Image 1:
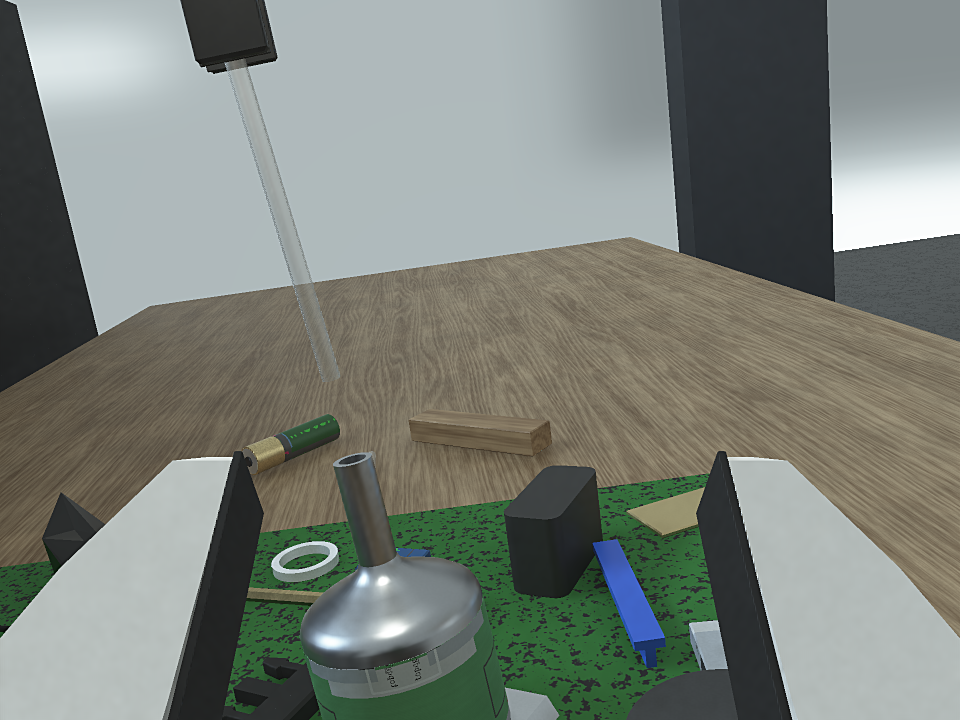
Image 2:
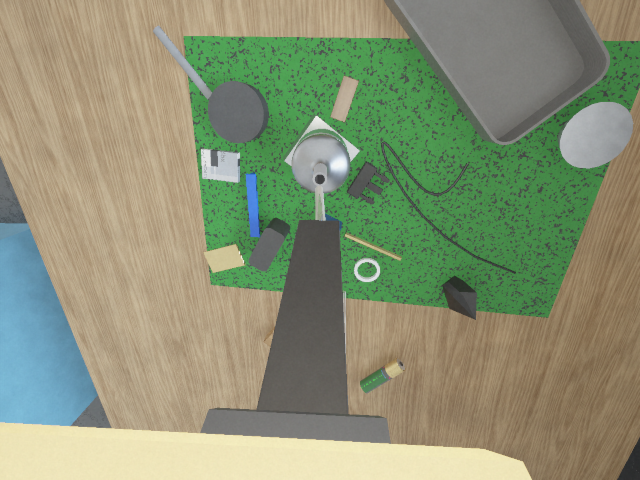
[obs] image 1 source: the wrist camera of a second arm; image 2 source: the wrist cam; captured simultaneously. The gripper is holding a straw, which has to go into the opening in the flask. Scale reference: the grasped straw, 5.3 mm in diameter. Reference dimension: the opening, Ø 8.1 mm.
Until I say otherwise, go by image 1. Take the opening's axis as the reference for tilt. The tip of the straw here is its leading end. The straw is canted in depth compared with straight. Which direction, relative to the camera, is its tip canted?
Away from the camera
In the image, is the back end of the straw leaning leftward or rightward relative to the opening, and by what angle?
Leftward, 2°
